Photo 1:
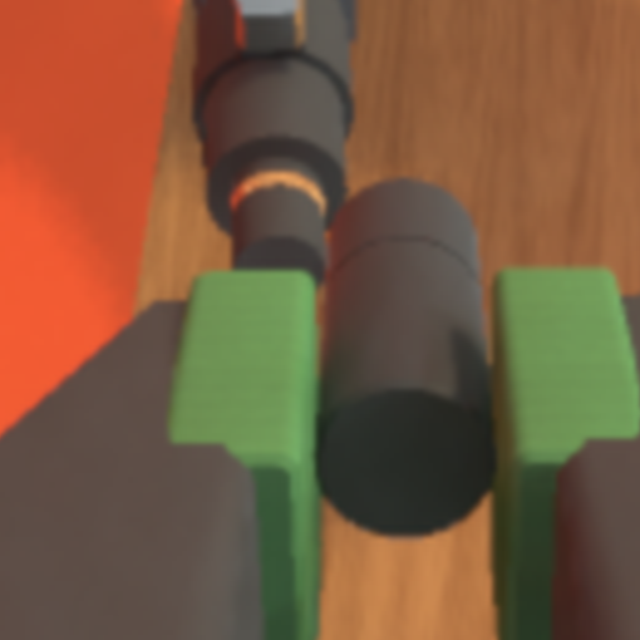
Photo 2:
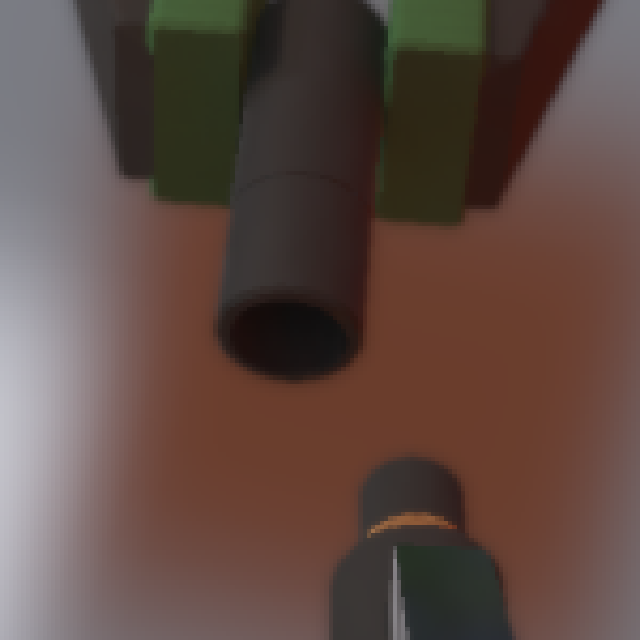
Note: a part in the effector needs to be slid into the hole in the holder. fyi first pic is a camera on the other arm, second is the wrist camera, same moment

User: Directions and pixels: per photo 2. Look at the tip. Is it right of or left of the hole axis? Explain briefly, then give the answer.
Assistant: Tip at x=411, y=495, hole at x=288, y=339
Gap along the axis ≈ 8.5 mm
Pushed straight in, it lands at x=416, y=400
Its miss has a component of 132.2 px right
Scale that way ≈ 13.69 px/mm
Offset = 132.2 / 13.69 = 9.7 mm
So: right
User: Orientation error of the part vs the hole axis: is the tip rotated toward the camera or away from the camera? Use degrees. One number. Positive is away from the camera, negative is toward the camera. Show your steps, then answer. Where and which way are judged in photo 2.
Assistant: Tip at x=411, y=495
10 mm back along its center line: x=416, y=591
If it were straight, that would be at x=404, y=616
The difference has a component of 21.6 px toward the camera
At about 8.17 px/mm, that's 21.6 / 8.17 = 2.6 mm
Its tail end leans asin(2.6 / 10) = 15° that way, so its tip points away from the camera
So: 15
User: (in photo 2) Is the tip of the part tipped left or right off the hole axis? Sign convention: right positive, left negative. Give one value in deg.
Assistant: -4
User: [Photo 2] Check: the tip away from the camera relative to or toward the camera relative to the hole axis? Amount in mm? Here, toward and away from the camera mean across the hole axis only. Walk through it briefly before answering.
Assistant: Photo 2: tip at x=411, y=495, hole at x=288, y=339
Photo 1: tip at x=279, y=271, hole at x=402, y=245
Let g be the gap along the axis, d the offset away from photo 2's camera, and s the offset to the right in photo 2
s ≈ 9.7 mm
In photo 2 it looks 10.1 mm out along the axis: 0.78 g + 0.63 d - 0.03 s = 10.1
In photo 1 it looks -1.9 mm out along the axis: 0.39 g - 0.92 d + 0.01 s = -1.9
Solving: g = 8.6 mm, d = 5.8 mm
So: away, 5.8 mm
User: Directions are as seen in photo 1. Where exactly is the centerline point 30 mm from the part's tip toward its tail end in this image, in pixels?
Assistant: x=271, y=61
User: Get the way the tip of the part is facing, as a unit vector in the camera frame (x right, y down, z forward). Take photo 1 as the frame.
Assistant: [0.06, 0.69, -0.72]
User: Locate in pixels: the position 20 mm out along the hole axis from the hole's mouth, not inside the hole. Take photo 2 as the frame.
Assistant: x=262, y=574
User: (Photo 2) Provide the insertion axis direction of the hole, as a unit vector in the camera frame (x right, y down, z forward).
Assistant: [0.08, -0.70, 0.71]
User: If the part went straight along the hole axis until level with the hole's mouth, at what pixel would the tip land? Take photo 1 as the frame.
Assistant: x=274, y=318
